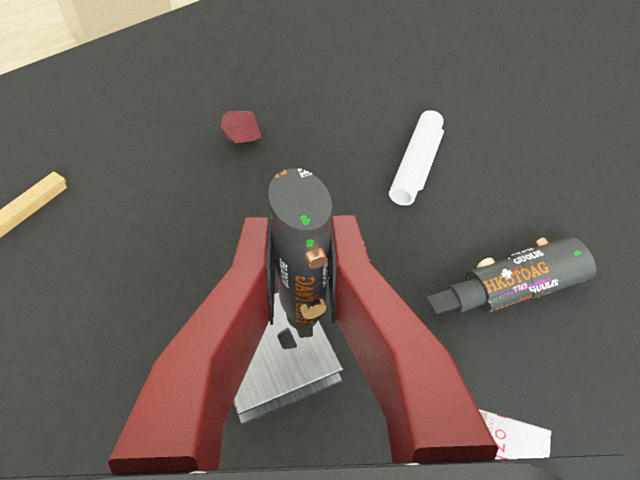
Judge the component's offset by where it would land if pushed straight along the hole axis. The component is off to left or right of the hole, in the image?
Right

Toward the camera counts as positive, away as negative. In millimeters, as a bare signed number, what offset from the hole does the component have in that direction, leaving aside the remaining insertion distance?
1.3

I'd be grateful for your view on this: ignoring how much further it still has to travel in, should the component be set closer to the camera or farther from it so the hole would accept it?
farther
